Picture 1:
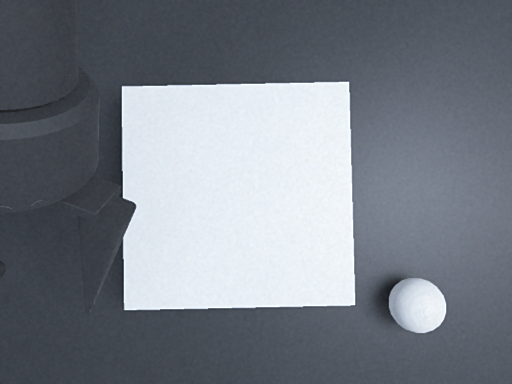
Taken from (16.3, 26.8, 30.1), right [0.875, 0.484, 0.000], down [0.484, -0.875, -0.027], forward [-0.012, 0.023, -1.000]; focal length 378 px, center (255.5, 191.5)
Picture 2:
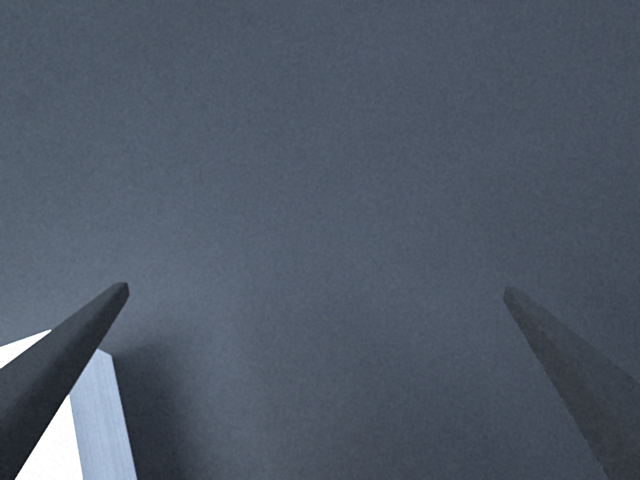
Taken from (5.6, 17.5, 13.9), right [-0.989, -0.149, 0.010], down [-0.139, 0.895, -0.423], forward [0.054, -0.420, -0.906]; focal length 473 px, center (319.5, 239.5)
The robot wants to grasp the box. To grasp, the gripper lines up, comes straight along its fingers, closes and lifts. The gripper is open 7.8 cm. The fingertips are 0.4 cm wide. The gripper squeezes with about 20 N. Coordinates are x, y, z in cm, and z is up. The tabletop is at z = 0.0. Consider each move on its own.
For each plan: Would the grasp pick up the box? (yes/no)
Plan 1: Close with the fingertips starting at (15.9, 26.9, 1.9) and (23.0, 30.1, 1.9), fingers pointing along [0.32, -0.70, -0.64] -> no
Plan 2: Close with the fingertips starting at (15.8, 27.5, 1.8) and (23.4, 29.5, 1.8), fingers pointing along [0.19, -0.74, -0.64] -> no
